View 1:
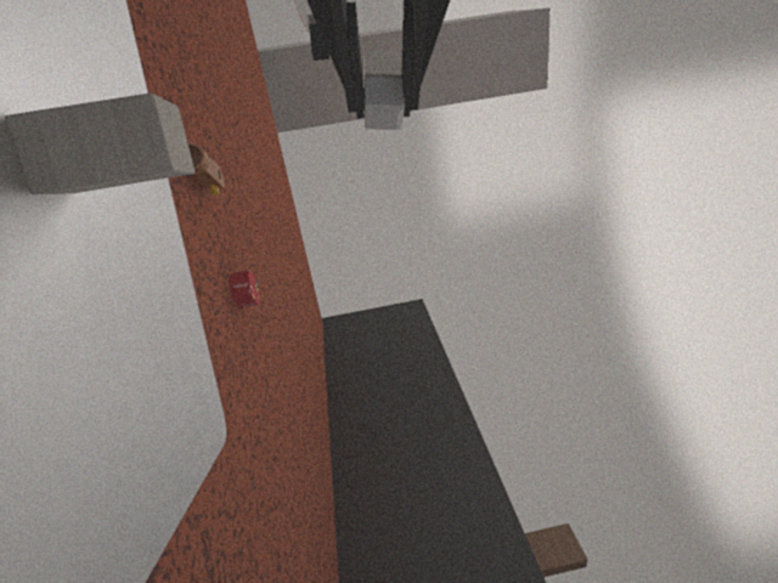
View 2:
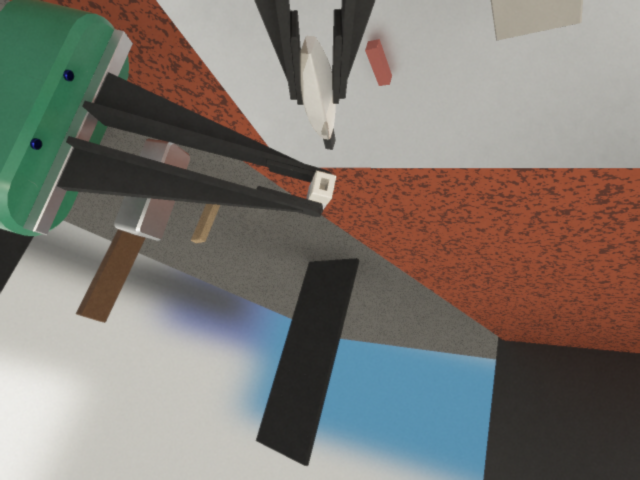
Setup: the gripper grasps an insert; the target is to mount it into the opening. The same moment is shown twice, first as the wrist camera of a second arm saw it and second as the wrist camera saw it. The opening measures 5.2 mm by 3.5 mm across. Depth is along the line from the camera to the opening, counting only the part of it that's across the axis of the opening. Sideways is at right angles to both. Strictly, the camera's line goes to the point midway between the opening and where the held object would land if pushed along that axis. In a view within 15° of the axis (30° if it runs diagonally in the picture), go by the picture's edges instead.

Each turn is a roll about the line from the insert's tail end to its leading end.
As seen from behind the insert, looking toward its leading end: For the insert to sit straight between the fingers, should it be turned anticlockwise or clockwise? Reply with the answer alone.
Anticlockwise

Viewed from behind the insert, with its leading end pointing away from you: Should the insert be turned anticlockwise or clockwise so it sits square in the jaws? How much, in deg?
17° anticlockwise

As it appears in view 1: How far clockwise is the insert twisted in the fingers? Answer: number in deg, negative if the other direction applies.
-17

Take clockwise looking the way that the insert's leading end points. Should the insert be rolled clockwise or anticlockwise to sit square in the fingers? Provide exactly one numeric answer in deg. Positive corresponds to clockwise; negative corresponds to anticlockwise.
-17
